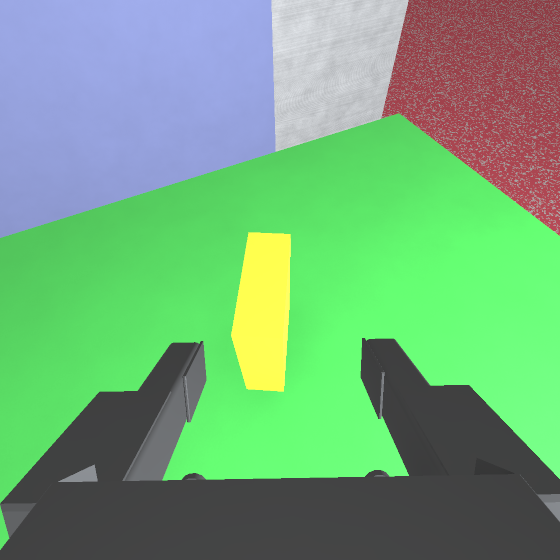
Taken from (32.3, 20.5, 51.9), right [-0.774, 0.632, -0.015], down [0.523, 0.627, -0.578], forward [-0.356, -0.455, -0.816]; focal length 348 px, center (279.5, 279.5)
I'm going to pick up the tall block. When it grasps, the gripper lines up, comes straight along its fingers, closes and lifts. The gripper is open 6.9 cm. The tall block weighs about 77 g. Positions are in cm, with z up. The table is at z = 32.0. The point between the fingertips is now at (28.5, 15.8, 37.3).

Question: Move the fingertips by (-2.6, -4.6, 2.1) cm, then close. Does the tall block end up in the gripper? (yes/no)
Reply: yes
